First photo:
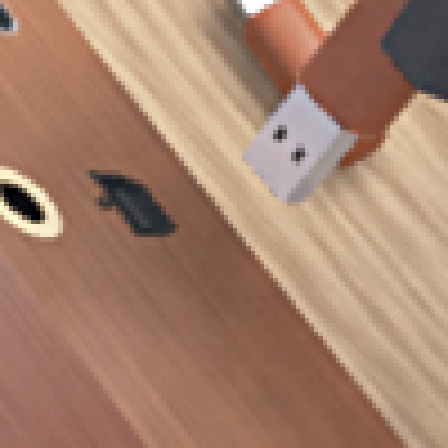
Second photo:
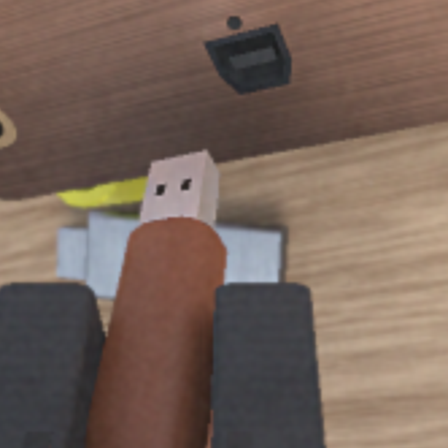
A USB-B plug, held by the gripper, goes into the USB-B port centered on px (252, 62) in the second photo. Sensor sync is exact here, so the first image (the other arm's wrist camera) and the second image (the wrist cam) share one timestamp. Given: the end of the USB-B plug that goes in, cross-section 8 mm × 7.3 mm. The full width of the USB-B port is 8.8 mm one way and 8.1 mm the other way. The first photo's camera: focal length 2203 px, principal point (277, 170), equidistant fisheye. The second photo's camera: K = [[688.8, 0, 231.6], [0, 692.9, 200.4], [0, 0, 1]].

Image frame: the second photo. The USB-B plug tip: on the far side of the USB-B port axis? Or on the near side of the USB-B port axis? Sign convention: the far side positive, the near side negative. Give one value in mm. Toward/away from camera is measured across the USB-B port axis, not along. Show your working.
The second photo: tip at (190, 173), USB-B port at (252, 62)
The first photo: tip at (277, 181), USB-B port at (136, 204)
Let g be the gap along the axis, d the offset away from the second photo's camera, and s the offset to the right in the second photo
s ≈ -5.6 mm
In the second photo it looks 15.8 mm out along the axis: 0.63 g + 0.78 d + 0.04 s = 15.8
In the first photo it looks 12.9 mm out along the axis: 0.91 g + 0.23 d + 0.35 s = 12.9
Solving: g = 14.0 mm, d = 9.2 mm
So: +9.2
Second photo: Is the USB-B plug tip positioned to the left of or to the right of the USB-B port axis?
left
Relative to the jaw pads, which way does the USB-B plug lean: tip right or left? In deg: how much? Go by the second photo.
right, 5°
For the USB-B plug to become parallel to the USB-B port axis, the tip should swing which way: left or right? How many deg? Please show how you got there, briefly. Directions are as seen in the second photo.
Tip at (190, 173)
30 mm back along its center line: (156, 379)
If it were straight, that would be at (145, 380)
The difference has a component of 10.4 px right
At about 9.35 px/mm, that's 10.4 / 9.35 = 1.1 mm
Its back end leans asin(1.1 / 30) = 2° that way, so its tip points left
So: right, 2°
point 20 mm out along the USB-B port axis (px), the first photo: (238, 86)
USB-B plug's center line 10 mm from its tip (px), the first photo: (328, 118)
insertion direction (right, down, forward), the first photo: [-0.62, 0.70, 0.37]
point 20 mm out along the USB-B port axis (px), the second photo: (235, 169)
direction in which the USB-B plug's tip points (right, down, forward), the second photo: [0.08, -0.75, 0.65]
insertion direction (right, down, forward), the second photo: [0.12, -0.76, 0.64]
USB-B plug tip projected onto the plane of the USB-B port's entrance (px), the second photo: (205, 103)
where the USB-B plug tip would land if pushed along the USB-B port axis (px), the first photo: (205, 262)
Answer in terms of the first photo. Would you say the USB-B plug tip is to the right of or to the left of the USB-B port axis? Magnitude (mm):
right, 10.7 mm
